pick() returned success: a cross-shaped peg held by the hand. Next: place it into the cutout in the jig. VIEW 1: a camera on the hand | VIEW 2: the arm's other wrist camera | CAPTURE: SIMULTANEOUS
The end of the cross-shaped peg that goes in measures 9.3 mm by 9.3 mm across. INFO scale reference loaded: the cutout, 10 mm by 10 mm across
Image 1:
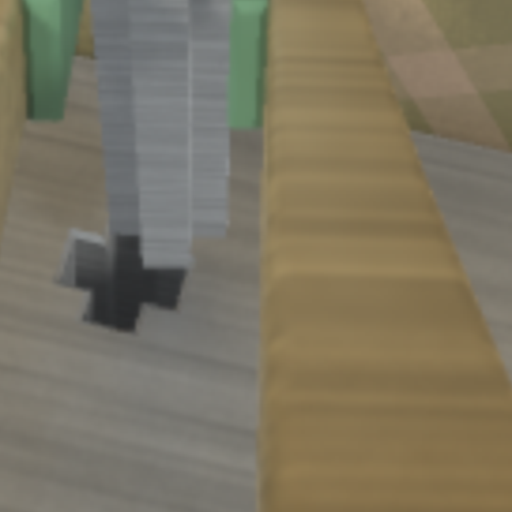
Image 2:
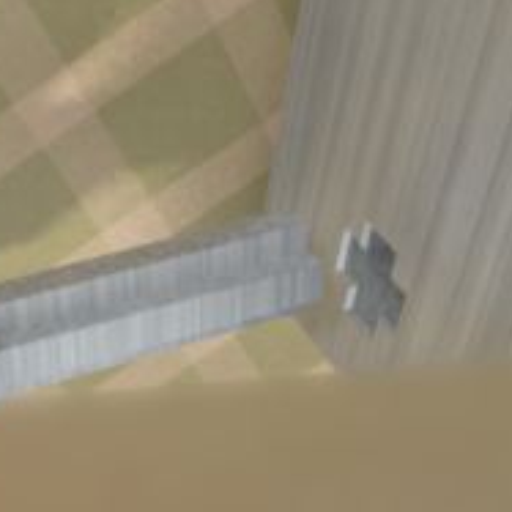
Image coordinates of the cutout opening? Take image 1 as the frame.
(124, 270)
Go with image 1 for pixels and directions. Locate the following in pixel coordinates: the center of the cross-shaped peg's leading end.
(169, 215)
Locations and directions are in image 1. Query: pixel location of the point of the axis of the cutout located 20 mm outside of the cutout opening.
(125, 144)
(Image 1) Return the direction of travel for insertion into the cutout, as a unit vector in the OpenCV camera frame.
[-0.09, 0.62, 0.78]
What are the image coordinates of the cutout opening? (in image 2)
(368, 282)
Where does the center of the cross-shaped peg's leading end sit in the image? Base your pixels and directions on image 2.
(294, 260)
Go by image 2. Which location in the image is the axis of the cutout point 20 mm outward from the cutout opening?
(178, 326)
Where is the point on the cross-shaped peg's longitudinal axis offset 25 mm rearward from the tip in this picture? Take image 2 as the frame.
(48, 327)
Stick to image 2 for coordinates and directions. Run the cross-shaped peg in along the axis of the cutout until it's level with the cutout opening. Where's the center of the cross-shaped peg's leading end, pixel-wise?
(365, 244)
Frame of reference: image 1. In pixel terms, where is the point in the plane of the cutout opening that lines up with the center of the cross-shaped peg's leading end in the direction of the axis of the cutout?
(167, 260)
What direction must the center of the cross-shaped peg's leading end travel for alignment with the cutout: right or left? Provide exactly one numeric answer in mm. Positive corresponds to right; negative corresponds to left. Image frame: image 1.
-4
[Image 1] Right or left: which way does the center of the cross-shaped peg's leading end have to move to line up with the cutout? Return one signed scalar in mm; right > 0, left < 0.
-4
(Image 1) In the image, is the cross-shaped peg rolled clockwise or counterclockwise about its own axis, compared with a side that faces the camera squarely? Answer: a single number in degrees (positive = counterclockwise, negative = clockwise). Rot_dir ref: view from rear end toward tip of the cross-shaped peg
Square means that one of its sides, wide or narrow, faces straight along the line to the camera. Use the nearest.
-5
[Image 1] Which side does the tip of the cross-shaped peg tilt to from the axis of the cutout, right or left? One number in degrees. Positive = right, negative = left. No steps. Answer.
+2
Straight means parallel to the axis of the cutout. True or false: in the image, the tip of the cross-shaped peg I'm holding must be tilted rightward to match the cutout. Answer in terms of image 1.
False
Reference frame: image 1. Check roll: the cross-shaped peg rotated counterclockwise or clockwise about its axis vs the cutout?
counterclockwise
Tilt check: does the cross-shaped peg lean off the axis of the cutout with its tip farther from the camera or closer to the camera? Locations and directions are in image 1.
farther
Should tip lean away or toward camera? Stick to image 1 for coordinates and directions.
toward
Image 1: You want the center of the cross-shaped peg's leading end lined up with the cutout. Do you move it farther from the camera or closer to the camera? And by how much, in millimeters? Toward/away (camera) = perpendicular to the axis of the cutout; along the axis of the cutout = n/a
closer, 1 mm
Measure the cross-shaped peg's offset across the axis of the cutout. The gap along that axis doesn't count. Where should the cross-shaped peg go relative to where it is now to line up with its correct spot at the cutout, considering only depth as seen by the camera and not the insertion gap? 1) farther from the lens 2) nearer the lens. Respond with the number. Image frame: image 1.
2
